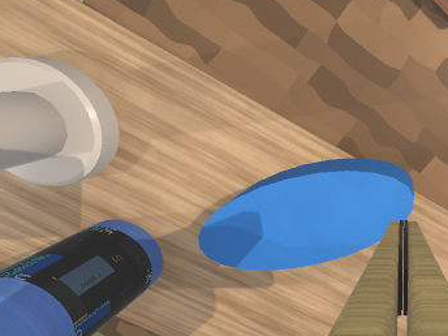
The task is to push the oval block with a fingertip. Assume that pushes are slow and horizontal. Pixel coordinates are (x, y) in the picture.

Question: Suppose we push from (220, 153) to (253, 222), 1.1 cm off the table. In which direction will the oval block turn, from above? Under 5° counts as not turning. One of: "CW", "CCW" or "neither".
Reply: CCW
